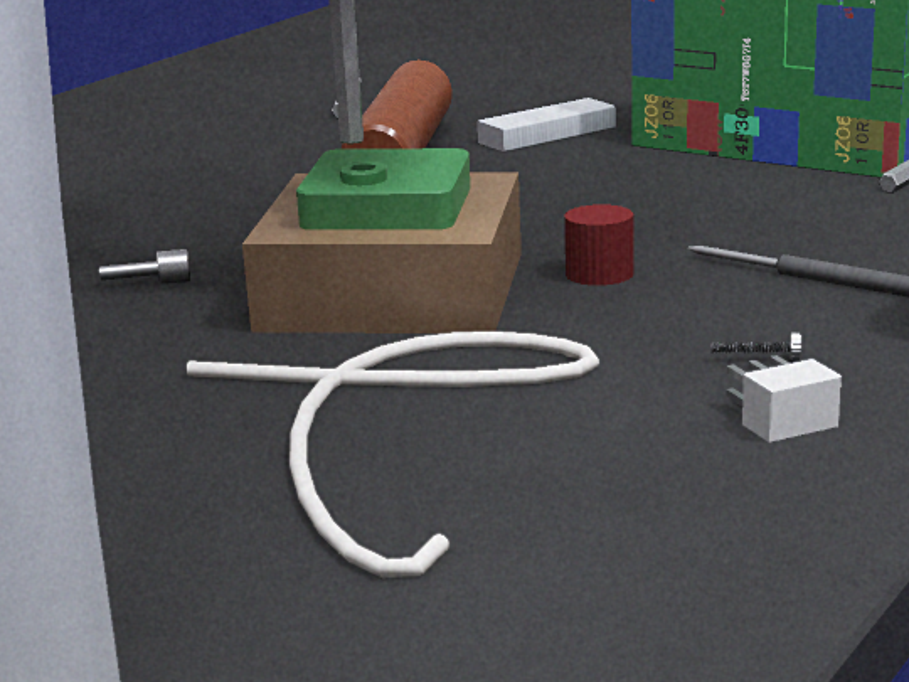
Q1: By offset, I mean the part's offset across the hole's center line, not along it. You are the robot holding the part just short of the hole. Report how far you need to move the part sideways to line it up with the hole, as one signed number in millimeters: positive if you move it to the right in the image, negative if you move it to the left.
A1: +3.3 mm
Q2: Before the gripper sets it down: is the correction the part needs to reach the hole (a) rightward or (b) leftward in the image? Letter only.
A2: a
